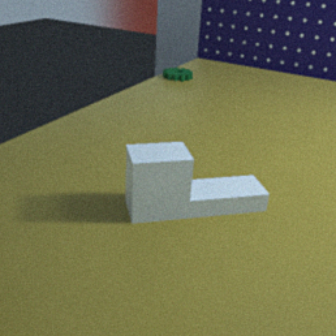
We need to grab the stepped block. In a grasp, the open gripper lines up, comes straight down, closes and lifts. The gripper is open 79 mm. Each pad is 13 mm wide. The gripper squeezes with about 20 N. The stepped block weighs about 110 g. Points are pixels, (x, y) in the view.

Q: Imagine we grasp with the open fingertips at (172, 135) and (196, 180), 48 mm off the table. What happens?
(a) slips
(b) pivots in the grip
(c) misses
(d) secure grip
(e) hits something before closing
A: d
